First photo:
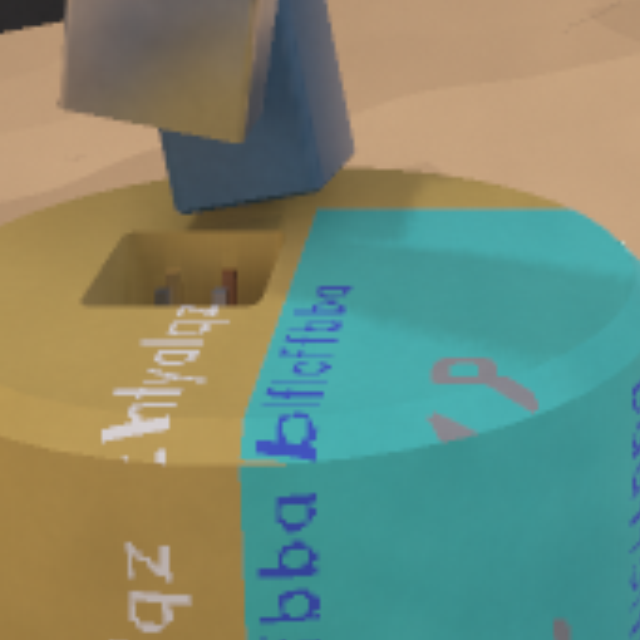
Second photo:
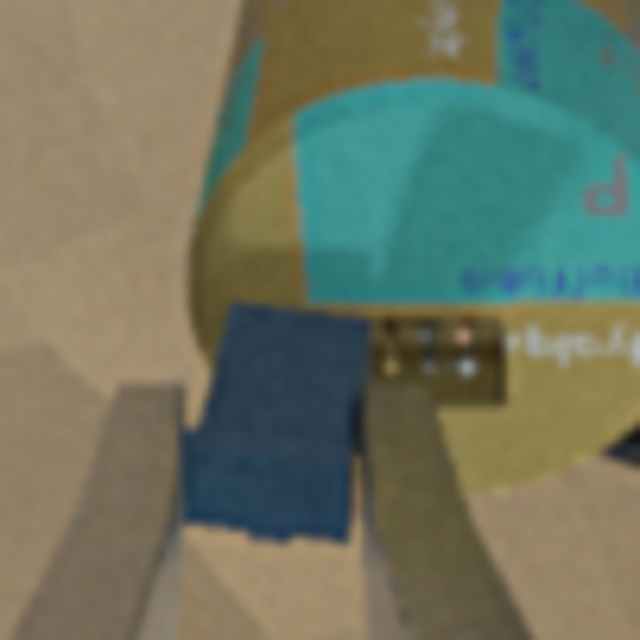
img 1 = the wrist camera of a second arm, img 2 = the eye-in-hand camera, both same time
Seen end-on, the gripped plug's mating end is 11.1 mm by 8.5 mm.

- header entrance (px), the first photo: (188, 266)
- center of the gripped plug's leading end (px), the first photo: (269, 184)
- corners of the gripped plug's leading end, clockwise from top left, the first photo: (172, 217), (221, 176), (358, 153), (323, 193)
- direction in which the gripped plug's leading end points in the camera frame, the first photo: [0.18, 0.98, 0.12]
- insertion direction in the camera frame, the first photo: [0.00, 0.97, 0.23]
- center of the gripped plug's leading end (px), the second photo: (301, 344)
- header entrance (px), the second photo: (433, 363)
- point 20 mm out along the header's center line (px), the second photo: (422, 527)
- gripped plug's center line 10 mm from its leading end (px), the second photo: (278, 440)
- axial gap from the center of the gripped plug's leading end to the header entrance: 1.3 mm
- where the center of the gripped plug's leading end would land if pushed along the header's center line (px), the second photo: (302, 334)
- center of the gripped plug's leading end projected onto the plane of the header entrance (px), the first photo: (270, 206)

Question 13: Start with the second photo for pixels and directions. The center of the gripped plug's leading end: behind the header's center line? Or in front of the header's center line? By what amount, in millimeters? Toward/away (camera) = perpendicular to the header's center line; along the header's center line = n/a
1.5 mm in front

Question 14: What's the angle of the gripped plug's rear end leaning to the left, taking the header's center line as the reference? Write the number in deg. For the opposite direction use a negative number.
5

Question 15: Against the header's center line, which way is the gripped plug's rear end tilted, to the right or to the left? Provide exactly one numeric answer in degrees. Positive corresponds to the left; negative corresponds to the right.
5

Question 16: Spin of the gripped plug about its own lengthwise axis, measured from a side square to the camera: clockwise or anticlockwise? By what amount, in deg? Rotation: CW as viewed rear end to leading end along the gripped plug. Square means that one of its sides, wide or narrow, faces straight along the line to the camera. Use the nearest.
11° anticlockwise

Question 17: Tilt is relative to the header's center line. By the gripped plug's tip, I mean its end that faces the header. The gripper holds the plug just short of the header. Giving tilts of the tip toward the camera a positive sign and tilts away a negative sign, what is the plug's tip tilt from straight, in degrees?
+11°

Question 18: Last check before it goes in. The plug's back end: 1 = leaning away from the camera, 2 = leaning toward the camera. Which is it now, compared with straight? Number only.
1

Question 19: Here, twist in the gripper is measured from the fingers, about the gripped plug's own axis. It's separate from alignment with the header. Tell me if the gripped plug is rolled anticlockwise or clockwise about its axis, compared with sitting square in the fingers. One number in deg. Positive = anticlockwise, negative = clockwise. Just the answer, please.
2

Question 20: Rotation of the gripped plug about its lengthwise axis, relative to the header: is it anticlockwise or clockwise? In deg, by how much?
4° clockwise

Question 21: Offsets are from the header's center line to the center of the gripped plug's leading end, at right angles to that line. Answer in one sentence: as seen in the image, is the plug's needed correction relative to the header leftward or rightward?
Its needed correction is rightward.

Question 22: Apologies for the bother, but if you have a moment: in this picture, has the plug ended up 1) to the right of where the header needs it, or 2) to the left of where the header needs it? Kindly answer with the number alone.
2
